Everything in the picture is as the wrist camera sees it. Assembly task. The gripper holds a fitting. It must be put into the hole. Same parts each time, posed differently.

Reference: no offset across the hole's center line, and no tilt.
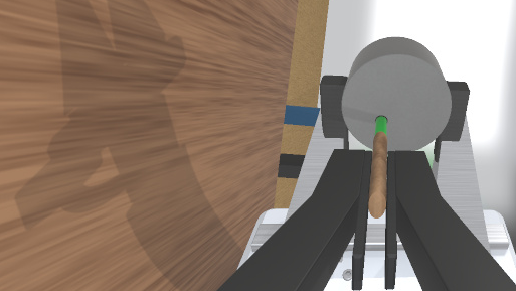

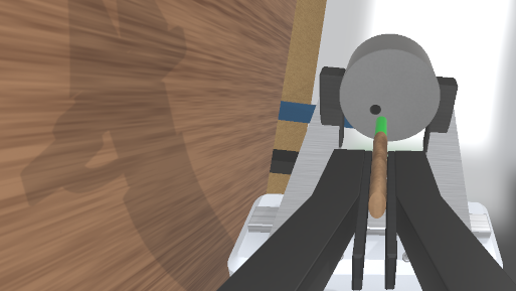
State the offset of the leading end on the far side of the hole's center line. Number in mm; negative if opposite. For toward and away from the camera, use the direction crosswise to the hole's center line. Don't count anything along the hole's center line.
-1.4

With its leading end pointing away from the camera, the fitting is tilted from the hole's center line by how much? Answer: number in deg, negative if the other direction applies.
0

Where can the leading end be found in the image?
[381, 120]

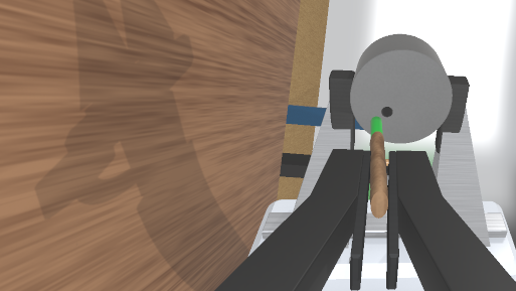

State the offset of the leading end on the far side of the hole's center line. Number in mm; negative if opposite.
-0.7

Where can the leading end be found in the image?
[376, 121]

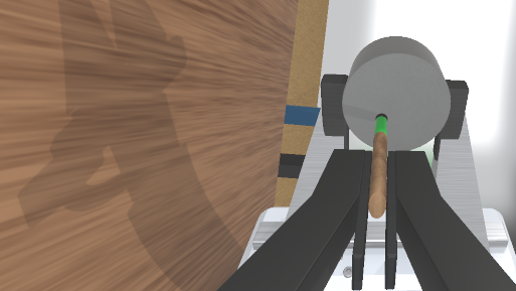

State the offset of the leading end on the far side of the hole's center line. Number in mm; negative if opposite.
-0.1

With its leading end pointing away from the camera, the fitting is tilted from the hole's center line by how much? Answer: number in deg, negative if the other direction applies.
0

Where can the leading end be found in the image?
[381, 120]

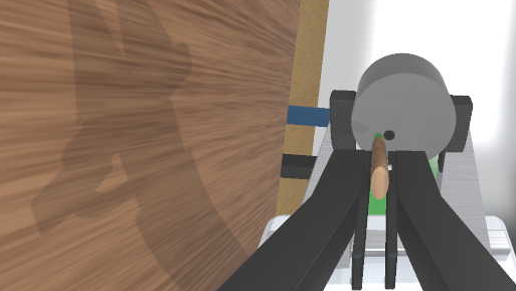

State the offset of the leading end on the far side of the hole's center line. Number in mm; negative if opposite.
-0.8

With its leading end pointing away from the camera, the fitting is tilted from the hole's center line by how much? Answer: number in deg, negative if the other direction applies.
17

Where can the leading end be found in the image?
[378, 138]

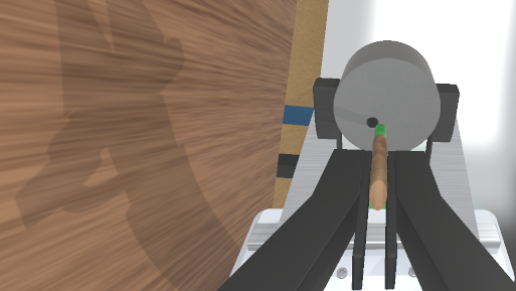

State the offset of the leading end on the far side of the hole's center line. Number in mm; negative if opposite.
0.6

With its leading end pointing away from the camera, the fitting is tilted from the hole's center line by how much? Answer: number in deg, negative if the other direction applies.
8

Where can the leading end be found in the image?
[380, 128]

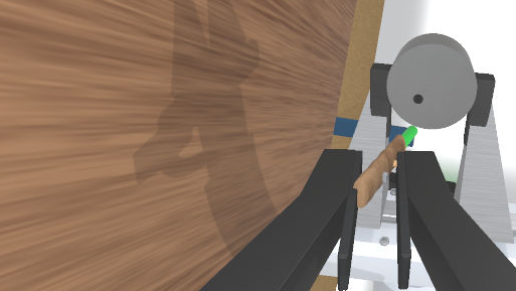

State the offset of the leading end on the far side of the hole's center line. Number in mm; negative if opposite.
1.7

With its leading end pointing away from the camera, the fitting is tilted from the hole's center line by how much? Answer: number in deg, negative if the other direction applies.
3

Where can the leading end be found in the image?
[412, 130]

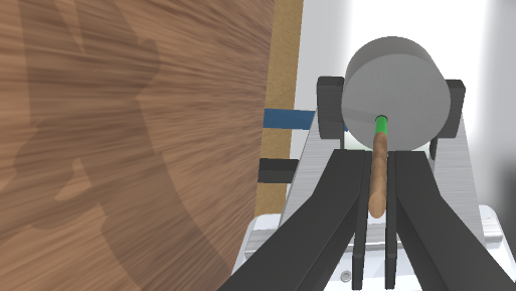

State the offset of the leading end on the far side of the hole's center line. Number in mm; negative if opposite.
0.0

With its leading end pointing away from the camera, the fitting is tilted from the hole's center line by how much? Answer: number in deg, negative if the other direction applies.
0

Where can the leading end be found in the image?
[381, 120]
